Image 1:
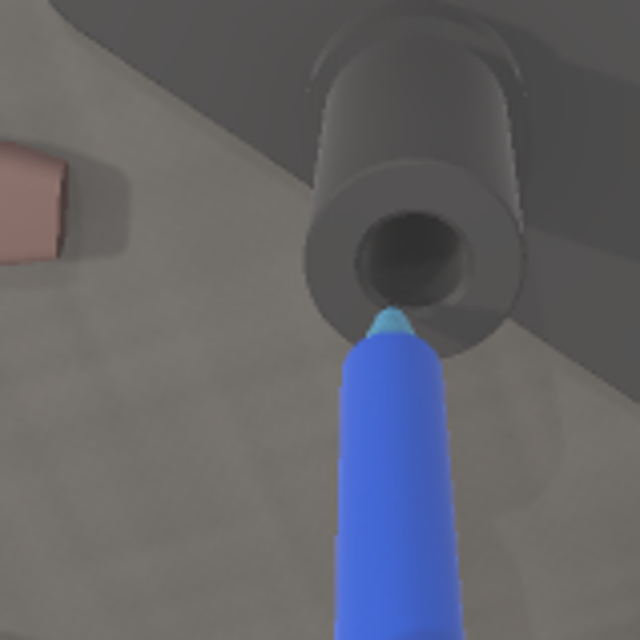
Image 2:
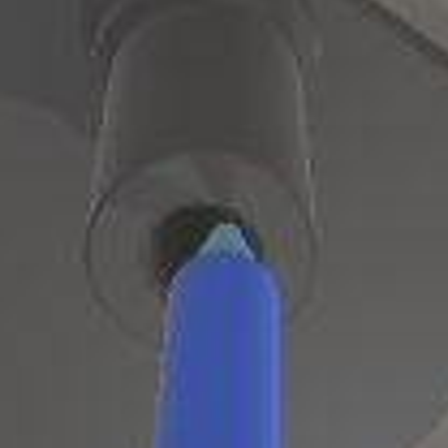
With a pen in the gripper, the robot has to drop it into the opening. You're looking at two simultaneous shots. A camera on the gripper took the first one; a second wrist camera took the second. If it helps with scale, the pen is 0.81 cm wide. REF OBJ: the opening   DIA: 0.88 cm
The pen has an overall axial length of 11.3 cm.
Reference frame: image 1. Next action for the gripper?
Shift the pen 0.002 m right and 0.004 m closer to the camera. Then slide it straight in.
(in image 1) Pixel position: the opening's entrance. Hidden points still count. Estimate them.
(415,264)
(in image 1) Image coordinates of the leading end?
(390,303)
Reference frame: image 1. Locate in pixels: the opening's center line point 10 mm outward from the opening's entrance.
(414,315)
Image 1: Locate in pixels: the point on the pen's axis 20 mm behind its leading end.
(393,416)
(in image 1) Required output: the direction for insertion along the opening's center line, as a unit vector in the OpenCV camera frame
[-0.04, -0.38, 0.93]
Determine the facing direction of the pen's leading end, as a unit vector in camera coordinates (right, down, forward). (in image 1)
[-0.06, -0.38, 0.92]
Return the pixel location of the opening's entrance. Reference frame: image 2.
(201,257)
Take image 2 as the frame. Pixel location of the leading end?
(227,219)
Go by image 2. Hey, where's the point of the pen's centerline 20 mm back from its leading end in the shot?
(220,341)
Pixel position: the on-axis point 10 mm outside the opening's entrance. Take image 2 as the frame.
(199,316)
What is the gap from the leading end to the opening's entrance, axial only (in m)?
0.000
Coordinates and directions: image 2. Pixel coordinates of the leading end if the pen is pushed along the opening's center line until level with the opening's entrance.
(227,218)
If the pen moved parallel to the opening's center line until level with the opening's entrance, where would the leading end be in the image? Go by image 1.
(390,302)
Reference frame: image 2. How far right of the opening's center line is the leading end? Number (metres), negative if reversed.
0.002
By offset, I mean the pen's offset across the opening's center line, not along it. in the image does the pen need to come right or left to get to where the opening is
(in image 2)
left
